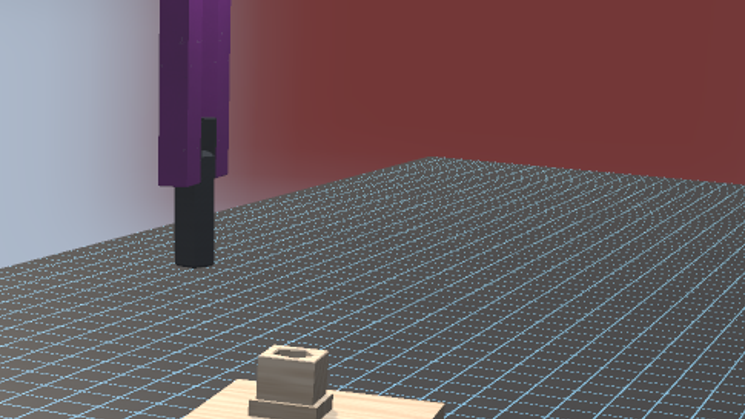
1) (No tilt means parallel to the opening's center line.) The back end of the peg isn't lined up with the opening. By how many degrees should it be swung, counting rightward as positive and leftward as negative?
+2°
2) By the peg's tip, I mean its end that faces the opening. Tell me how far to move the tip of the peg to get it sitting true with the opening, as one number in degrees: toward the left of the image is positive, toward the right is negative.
2°
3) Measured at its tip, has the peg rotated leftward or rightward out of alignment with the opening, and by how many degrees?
Rightward, 2°
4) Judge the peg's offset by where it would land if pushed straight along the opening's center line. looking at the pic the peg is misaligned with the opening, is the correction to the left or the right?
to the right
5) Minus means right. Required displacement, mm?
-36 mm
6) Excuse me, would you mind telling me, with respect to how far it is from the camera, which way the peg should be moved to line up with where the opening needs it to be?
Nearer the camera
